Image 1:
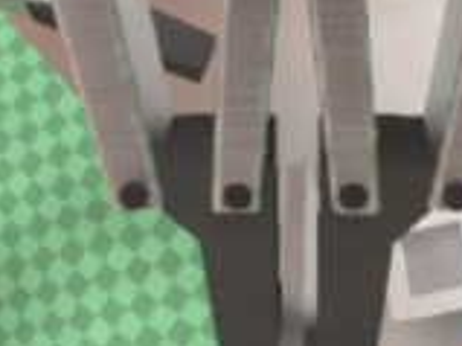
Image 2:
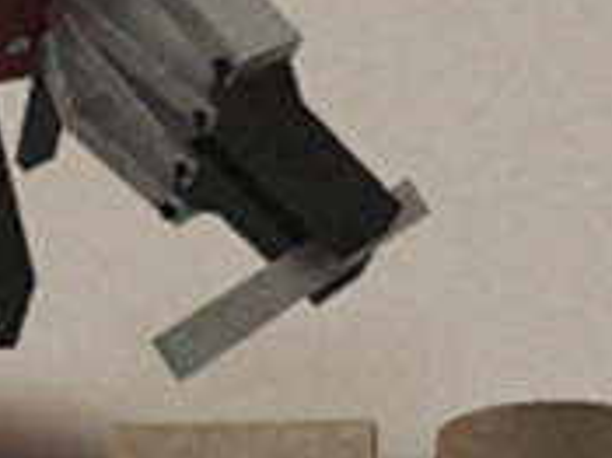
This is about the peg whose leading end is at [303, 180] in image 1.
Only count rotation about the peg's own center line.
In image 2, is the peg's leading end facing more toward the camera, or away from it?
toward

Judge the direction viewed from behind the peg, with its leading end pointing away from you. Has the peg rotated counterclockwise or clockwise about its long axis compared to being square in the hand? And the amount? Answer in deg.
counterclockwise, 18 deg

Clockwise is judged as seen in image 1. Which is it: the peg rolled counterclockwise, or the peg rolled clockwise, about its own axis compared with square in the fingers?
counterclockwise

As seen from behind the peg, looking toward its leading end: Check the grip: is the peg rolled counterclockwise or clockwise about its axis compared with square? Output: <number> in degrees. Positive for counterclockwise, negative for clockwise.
18
